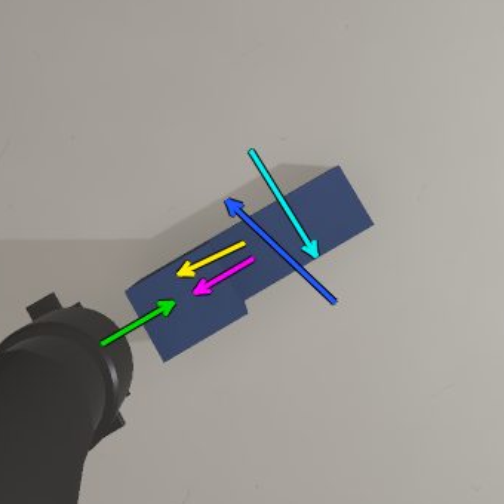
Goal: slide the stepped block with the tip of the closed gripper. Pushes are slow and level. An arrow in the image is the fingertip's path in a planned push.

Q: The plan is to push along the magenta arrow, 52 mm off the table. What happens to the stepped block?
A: It slides along with almost no turn.
